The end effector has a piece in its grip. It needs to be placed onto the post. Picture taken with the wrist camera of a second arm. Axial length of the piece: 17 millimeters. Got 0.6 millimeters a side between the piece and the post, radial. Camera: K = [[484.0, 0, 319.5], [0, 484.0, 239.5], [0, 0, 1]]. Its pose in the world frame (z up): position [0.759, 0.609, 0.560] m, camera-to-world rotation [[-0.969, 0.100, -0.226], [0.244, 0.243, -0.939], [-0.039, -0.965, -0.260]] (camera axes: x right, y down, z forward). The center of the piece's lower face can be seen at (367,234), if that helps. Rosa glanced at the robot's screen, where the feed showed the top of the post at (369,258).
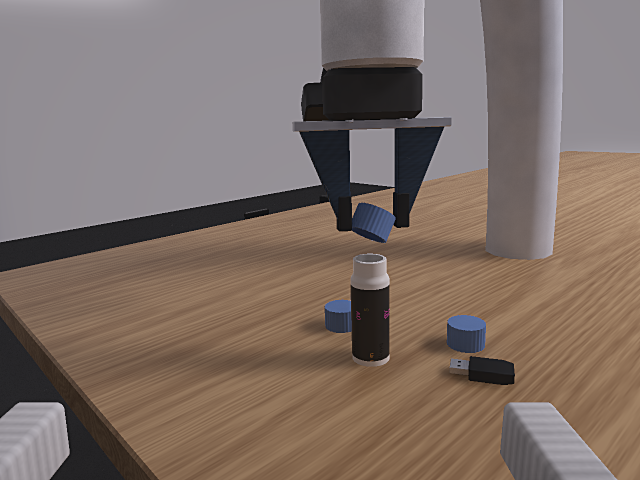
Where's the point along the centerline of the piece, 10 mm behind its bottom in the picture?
(372,221)
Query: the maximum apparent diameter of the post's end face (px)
32 px
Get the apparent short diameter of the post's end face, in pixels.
9 px
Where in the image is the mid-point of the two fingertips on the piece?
(372,228)
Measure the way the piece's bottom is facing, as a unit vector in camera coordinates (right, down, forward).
[-0.39, 0.91, -0.14]
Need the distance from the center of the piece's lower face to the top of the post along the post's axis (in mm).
15.6 mm
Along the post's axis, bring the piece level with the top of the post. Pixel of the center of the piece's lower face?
(367,257)
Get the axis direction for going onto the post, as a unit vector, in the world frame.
[0.00, 0.00, -1.00]
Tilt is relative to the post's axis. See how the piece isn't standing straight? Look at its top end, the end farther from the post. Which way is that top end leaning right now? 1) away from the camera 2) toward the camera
1
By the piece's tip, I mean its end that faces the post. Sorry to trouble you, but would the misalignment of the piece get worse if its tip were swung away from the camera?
No
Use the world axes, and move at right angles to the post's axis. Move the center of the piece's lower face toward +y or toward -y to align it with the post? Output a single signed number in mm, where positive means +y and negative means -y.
2.9
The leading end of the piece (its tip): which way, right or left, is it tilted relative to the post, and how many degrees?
Left, 23°
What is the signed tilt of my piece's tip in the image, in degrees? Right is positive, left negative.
-23°
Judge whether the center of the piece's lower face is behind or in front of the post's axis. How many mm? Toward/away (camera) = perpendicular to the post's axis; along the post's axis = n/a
Hard to tell from this view: somewhere between 5.0 mm in front and 5.0 mm behind. I'd look again from closer, or from another side.
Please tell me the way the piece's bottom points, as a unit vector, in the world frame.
[0.50, 0.25, -0.83]
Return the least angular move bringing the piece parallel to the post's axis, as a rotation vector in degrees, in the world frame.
[-15, 30, 0]
